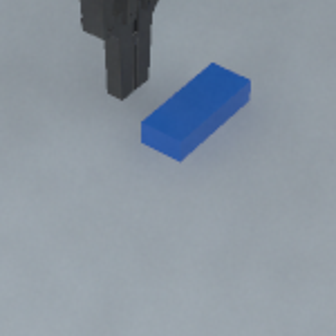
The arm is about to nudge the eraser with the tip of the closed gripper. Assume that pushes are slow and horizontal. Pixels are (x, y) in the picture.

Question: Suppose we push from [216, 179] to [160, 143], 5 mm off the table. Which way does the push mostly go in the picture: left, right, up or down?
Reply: left

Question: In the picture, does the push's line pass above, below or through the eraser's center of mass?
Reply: Below it

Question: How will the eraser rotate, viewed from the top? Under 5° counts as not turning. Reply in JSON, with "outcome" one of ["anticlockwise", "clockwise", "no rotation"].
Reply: {"outcome": "clockwise"}
